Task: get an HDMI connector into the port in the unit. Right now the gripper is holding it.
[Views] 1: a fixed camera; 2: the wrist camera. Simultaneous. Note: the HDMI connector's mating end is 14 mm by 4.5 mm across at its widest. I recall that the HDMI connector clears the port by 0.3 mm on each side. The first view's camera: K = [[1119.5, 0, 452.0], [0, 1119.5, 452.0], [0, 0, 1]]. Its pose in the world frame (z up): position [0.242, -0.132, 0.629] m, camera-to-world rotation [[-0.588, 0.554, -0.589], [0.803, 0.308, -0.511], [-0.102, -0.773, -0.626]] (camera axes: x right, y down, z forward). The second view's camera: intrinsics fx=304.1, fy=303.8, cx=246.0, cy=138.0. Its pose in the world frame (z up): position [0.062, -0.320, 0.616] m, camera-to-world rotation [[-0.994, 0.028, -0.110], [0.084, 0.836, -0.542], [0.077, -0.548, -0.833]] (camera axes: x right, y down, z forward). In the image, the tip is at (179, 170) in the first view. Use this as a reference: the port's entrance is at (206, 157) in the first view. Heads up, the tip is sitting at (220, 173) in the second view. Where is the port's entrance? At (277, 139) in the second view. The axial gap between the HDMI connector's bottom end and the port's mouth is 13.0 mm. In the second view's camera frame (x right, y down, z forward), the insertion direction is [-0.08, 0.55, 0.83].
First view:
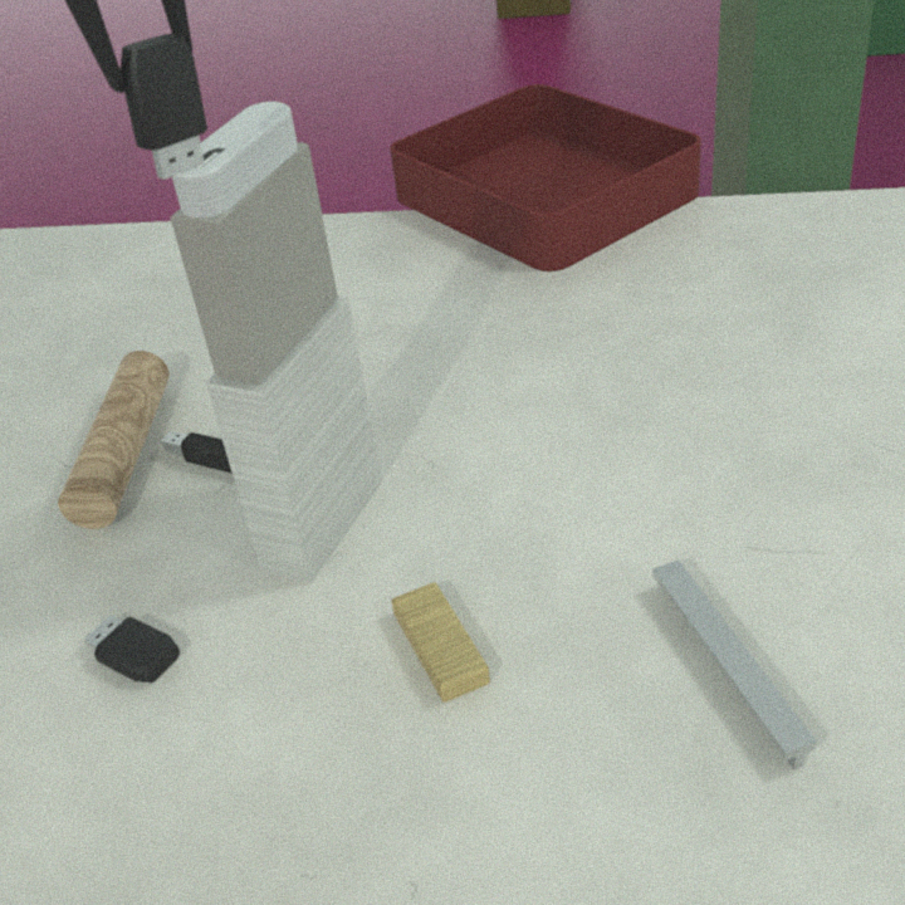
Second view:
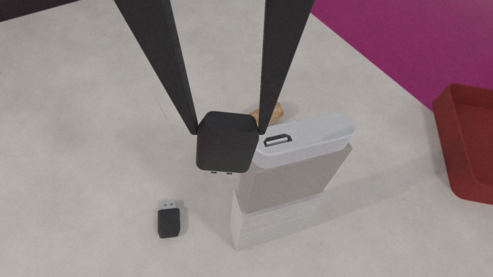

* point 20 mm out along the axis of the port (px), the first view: (191, 95)
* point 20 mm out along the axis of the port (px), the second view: (284, 115)
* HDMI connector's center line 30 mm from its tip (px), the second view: (229, 130)
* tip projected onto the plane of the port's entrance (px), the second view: (220, 186)
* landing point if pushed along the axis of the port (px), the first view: (191, 213)
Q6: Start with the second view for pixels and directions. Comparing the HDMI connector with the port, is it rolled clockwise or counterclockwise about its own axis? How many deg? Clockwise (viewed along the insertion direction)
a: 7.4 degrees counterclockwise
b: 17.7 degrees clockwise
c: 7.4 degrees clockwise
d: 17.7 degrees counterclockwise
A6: b
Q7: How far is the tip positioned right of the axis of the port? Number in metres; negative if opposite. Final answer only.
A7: -0.022
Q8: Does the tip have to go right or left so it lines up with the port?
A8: right
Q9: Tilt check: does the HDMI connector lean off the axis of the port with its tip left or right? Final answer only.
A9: left
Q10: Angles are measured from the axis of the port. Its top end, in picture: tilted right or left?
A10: right
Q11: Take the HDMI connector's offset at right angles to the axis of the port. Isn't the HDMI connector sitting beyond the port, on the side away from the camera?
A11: No
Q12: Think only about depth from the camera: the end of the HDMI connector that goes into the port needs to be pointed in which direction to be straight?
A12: Away from the camera
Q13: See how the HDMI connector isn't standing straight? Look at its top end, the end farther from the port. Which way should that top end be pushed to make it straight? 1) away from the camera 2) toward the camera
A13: 2
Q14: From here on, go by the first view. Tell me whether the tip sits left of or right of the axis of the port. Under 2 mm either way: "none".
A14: left
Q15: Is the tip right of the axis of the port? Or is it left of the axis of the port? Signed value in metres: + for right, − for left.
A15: -0.009
